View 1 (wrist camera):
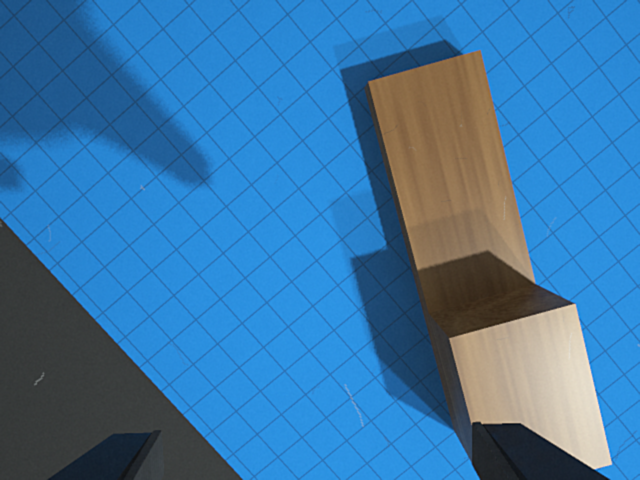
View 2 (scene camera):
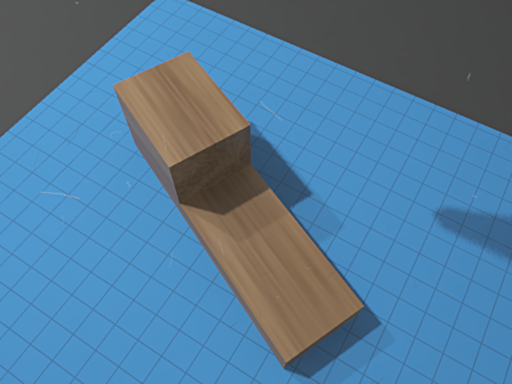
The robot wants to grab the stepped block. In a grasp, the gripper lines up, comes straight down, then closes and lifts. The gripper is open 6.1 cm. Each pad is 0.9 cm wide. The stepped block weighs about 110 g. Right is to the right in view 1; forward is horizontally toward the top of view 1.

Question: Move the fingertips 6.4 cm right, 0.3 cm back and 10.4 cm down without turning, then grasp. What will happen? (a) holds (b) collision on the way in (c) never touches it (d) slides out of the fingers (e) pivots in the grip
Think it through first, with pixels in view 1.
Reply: Open fingertips: (401, 323) and (560, 319)
Their height above the table: 2.2 cm
Way in: clear.
The fingers overlap it by 2.8 cm from their tips.
Width at the pads: 4.5 cm
Once gripped, the pads press on it about 5° from head-on.
Weight: about 110 g
Center of mass: (486, 309), 0.5 cm horizontally from the middle of where it's gripped
The pads can hold that.
Answer: a

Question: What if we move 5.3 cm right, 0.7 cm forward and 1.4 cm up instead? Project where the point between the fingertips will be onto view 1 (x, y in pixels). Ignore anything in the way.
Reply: (623, 443)

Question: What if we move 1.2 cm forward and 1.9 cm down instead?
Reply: (316, 357)
